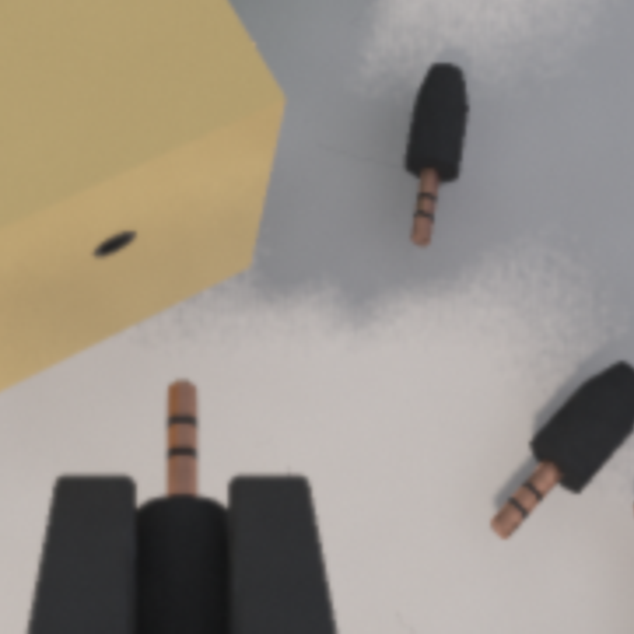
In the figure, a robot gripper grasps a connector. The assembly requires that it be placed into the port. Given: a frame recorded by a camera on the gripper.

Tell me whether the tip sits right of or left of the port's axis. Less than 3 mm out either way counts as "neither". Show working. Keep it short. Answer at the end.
Tip at (182, 384), port at (114, 244)
Gap along the axis ≈ 18.9 mm
Pushed straight in, it lands at (114, 242)
Its miss has a component of 0.7 px right
Scale that way ≈ 8.1 px/mm
Offset = 0.7 / 8.1 = 0.1 mm
Final answer: neither

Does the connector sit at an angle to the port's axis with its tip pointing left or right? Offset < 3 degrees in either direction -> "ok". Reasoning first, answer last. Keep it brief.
Tip at (182, 384)
20 mm back along its center line: (182, 572)
If it were straight, that would be at (264, 558)
The difference has a component of 80.1 px left
At about 9.53 px/mm, that's 80.1 / 9.53 = 8.4 mm
Its back end leans asin(8.4 / 20) = 25° that way, so its tip points right
Final answer: right

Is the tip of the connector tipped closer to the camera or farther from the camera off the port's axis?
farther

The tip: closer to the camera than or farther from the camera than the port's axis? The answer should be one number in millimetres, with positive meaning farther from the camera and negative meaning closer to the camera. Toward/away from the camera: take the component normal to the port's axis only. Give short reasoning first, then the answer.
Tip at (182, 384), port at (114, 244)
Gap along the axis ≈ 18.9 mm
Pushed straight in, it lands at (114, 242)
Its miss has a component of 1.4 px closer to the camera
Scale that way ≈ 2.66 px/mm
Offset = 1.4 / 2.66 = 0.5 mm
Final answer: -0.5
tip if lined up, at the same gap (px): (181, 385)
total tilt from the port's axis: 28 degrees
